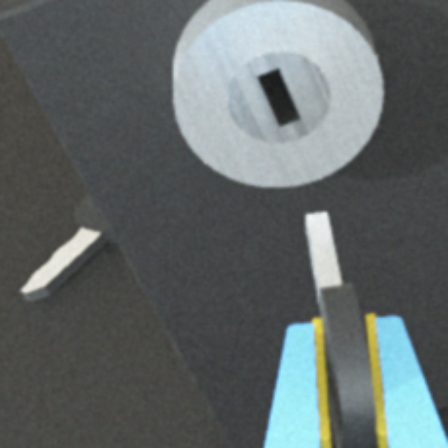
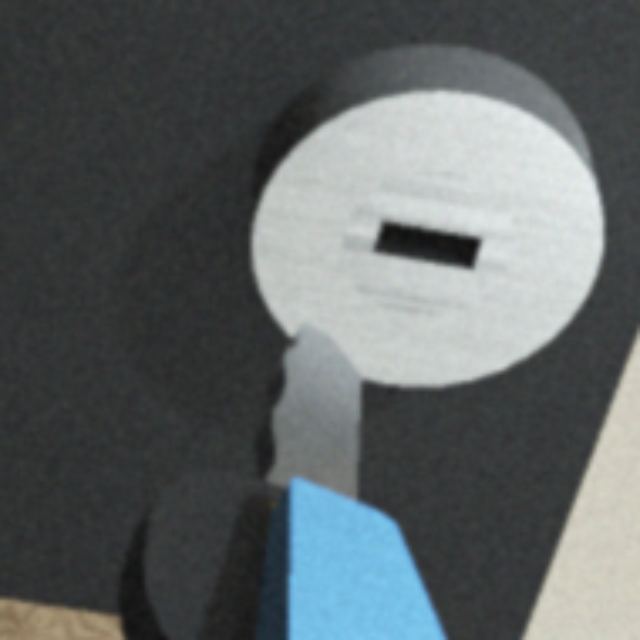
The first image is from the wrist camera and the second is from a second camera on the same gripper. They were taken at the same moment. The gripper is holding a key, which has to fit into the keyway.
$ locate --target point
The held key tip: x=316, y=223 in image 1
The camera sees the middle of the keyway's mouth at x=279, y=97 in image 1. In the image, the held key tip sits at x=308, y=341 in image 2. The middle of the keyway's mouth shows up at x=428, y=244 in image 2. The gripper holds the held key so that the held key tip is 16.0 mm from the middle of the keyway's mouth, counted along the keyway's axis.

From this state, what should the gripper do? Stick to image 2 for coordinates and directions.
Swing the key's back end 4 degrees to the right, pivoting on its tip. Turn it 16 degrees anticlockwise, as seen from its back end. Move the key 9.7 mm to the right and 3.2 mm further from the camera. Then push it straight in.
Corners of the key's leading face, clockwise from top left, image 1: x=305, y=217, x=325, y=215, x=326, y=229, x=306, y=232
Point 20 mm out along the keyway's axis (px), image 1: x=289, y=176
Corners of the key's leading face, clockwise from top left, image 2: x=303, y=322, x=330, y=335, x=313, y=360, x=286, y=347
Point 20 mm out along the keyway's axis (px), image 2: x=447, y=396
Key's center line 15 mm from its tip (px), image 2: x=299, y=467
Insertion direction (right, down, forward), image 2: [-0.02, -0.61, 0.79]
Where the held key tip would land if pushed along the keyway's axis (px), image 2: x=301, y=222
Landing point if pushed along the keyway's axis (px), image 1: x=306, y=159
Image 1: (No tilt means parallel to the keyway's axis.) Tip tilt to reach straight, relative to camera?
4° away from the camera.
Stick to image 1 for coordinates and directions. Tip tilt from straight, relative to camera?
4° toward the camera.
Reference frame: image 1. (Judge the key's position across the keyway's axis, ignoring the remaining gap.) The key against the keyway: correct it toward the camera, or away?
toward the camera
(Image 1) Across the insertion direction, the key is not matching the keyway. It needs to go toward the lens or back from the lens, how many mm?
Toward the lens, 9.9 mm.
